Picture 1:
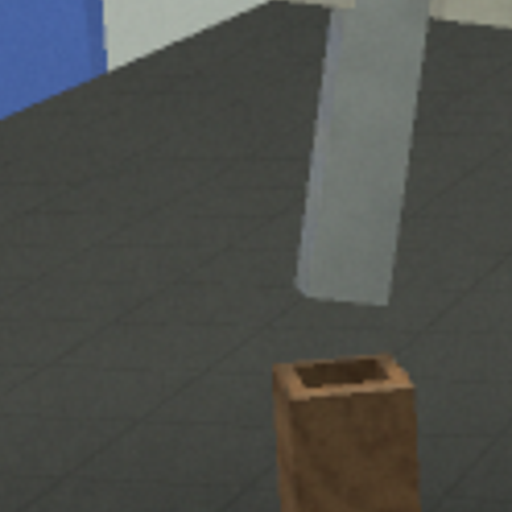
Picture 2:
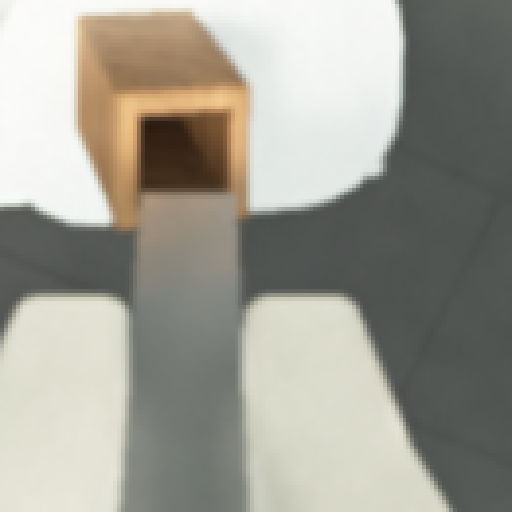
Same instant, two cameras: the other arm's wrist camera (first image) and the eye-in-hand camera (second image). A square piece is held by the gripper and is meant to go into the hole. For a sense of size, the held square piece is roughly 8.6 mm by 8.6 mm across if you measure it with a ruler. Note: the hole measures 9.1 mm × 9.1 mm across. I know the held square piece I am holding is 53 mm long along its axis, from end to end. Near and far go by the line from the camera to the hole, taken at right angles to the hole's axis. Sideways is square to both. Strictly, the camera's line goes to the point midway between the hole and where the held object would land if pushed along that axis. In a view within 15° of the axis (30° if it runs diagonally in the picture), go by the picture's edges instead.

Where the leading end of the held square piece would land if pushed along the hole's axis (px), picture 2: (172, 207)
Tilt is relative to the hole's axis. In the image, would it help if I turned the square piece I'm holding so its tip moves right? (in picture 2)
No
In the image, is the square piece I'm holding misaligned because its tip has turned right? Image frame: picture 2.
Yes
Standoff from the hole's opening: 7.1 mm
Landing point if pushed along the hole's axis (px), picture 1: (344, 360)
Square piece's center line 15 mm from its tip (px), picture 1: (360, 153)
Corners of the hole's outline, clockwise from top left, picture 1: (292, 366), (376, 358), (391, 380), (305, 388)
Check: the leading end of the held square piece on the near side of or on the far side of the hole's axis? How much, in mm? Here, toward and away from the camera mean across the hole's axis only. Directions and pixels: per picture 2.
Far side, 3.8 mm
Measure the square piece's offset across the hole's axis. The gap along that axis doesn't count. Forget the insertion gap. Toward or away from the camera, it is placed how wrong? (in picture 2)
Too far away from the camera
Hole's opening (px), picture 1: (341, 373)
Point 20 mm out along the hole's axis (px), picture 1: (331, 185)
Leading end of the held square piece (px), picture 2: (187, 237)
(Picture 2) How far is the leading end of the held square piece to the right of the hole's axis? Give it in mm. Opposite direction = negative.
-3.1
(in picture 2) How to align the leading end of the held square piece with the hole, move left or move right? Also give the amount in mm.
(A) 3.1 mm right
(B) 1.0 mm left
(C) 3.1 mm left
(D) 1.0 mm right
A
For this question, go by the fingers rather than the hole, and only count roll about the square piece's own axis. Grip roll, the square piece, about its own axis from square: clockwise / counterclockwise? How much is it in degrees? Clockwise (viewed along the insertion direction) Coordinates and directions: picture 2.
0°
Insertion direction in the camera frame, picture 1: [0.07, 0.94, 0.32]
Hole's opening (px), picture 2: (184, 158)
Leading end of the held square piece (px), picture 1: (340, 295)
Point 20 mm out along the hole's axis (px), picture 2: (231, 240)
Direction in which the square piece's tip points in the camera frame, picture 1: [-0.12, 0.97, 0.22]
